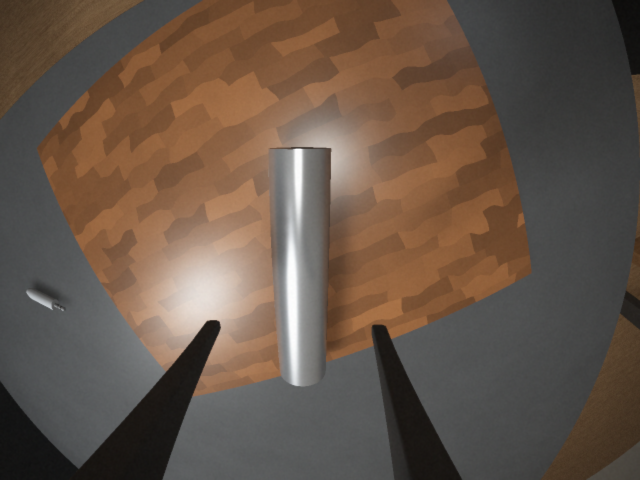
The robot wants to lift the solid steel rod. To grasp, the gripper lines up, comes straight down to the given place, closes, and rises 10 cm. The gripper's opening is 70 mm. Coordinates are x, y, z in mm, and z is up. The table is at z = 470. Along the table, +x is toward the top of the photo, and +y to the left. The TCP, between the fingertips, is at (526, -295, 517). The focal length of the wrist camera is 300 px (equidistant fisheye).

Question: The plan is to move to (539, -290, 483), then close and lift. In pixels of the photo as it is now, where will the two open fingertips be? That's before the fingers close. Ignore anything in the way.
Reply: (226, 269) and (355, 271)

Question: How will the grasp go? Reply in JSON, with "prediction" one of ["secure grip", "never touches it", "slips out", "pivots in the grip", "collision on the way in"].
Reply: {"prediction": "secure grip"}

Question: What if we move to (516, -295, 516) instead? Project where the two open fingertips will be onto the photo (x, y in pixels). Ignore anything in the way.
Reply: (224, 339) and (369, 343)

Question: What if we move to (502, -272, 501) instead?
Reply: (198, 339) and (321, 347)

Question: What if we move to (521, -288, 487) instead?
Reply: (226, 300) and (351, 304)

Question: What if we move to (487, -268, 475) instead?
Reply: (211, 332) and (316, 338)

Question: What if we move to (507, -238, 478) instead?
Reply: (163, 306) and (264, 313)
